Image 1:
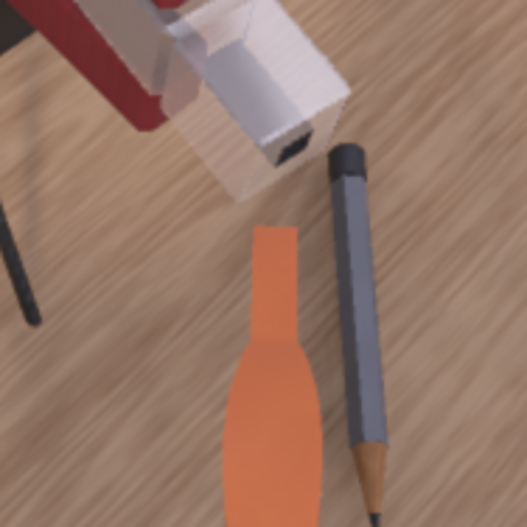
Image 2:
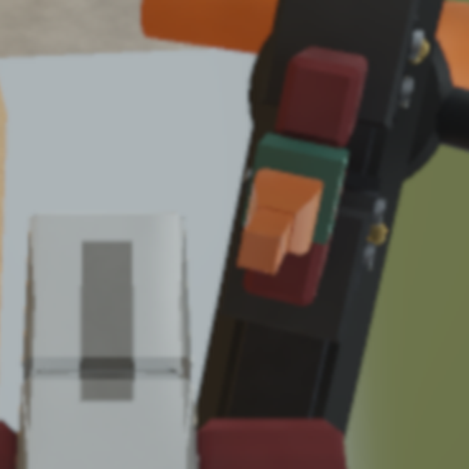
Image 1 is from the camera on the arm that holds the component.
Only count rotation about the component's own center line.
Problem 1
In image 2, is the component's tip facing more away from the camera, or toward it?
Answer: toward
